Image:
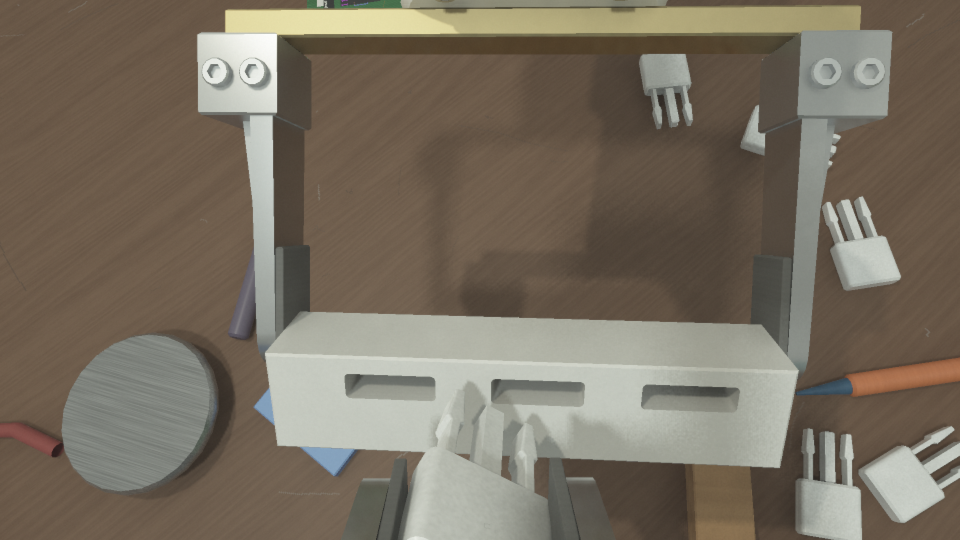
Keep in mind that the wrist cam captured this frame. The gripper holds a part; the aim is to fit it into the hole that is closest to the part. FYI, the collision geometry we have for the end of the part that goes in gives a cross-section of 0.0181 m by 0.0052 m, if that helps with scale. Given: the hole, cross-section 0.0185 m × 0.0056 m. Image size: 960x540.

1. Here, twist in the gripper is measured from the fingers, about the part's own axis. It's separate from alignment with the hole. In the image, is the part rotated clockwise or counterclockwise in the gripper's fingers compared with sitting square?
clockwise
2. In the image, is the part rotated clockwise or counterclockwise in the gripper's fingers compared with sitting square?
clockwise
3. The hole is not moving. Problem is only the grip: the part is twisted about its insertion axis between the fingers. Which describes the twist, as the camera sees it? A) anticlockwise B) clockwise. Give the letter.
B
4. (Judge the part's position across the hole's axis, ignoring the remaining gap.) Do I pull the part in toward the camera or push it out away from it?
Pull it in toward the camera, 1.2 mm.
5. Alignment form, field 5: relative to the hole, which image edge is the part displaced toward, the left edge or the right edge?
Left edge
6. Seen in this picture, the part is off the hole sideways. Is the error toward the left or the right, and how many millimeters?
Toward the left, 9.1 mm
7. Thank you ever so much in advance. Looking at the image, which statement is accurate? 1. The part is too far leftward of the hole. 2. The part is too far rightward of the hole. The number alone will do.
1
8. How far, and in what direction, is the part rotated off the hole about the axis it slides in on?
28 degrees clockwise
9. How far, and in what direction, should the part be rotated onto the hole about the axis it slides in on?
28 degrees counterclockwise
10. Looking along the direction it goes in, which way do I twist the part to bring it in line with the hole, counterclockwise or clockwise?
Twist it 28° counterclockwise.
